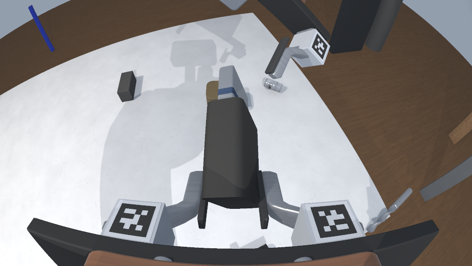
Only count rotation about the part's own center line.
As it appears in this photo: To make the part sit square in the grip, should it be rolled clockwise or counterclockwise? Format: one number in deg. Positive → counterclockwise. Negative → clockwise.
-17
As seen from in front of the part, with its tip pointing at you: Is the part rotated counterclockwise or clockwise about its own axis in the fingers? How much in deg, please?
17 degrees clockwise
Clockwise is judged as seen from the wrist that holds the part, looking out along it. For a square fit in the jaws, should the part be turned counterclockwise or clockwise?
Clockwise
